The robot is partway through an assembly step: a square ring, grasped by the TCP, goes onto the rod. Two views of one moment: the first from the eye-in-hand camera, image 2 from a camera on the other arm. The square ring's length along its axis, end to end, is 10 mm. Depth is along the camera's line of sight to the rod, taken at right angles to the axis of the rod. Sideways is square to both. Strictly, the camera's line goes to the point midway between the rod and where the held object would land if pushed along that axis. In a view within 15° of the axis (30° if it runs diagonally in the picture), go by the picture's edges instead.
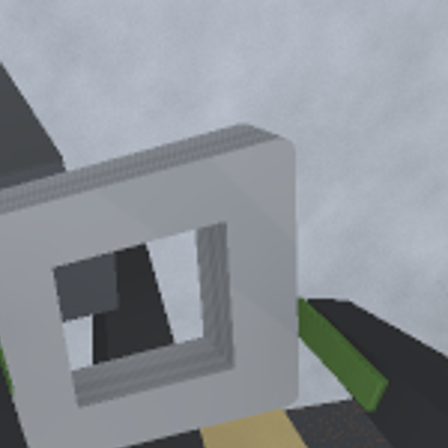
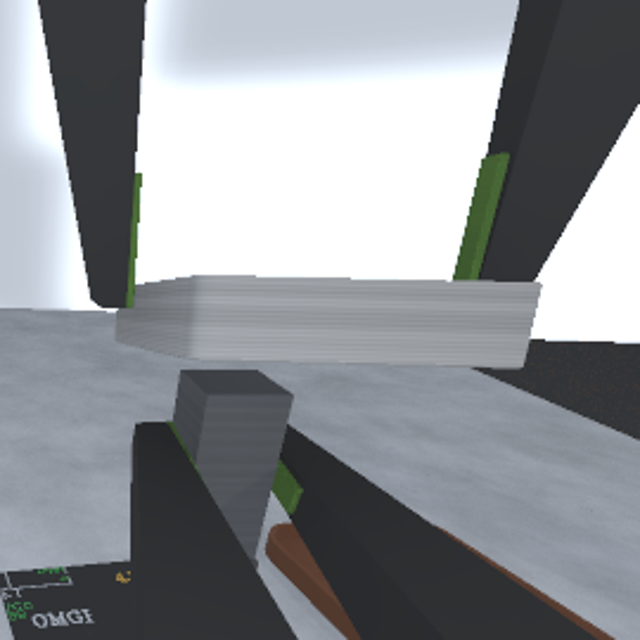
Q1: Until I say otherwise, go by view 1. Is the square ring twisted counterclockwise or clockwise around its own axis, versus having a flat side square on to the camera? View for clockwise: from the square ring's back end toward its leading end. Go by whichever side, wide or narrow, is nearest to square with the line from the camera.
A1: clockwise

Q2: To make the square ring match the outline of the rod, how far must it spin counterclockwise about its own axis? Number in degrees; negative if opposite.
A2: 0

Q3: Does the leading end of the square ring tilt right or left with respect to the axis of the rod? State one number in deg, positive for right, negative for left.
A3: -5

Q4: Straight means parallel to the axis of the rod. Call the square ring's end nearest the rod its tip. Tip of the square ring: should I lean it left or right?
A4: Right.

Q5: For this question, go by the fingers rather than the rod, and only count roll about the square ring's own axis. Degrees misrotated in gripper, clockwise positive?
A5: -15°

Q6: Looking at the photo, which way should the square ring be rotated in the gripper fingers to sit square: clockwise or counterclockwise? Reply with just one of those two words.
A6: clockwise

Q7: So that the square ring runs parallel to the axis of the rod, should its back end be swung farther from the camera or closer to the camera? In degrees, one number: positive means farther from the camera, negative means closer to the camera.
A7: 10

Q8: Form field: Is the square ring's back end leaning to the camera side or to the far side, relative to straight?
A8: The back end leans 10° to the camera side.

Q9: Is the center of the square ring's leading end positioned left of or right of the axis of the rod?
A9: right
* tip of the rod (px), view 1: (75, 287)
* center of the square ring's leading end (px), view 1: (122, 291)
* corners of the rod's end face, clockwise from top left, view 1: (31, 265), (113, 244), (118, 308), (40, 327)
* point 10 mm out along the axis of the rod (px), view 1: (94, 324)
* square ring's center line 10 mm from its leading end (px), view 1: (146, 318)
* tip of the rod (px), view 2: (233, 381)
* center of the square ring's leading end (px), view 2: (274, 352)
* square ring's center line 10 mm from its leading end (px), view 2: (283, 288)
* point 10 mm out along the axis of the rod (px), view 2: (245, 320)
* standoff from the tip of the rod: 4.7 mm
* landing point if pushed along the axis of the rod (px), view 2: (268, 379)
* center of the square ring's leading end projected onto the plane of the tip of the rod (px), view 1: (112, 274)
